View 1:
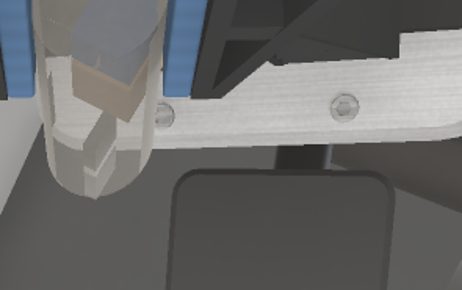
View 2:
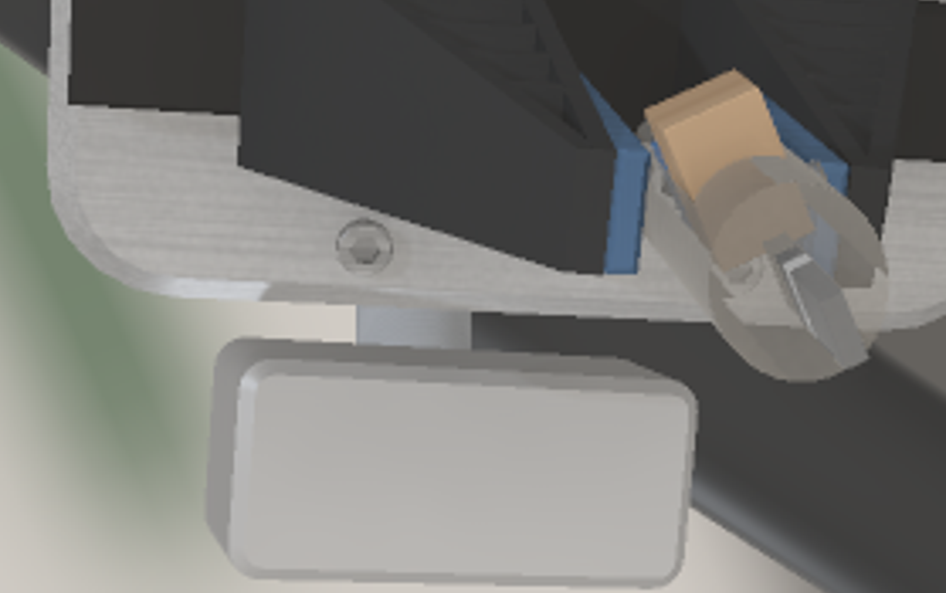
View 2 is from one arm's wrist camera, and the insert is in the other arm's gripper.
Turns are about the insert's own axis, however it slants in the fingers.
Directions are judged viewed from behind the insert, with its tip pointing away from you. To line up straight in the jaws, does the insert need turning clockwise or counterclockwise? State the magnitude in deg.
28.6 degrees counterclockwise
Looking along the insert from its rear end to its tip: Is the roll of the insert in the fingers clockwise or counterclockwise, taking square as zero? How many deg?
28.6 degrees clockwise
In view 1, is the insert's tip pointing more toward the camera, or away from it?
Away
